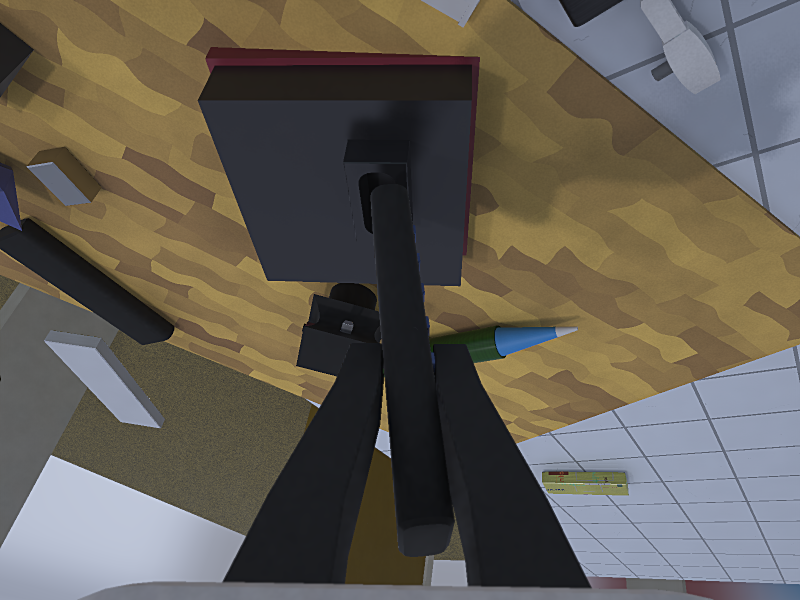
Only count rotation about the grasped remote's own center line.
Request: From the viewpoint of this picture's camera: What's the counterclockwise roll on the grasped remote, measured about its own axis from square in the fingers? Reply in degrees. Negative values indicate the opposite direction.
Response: 0
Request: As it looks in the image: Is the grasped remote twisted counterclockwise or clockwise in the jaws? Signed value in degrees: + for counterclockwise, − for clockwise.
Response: 0
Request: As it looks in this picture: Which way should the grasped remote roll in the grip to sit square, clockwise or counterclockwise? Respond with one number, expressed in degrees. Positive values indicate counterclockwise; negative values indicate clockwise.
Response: 0
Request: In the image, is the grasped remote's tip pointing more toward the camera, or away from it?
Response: Away
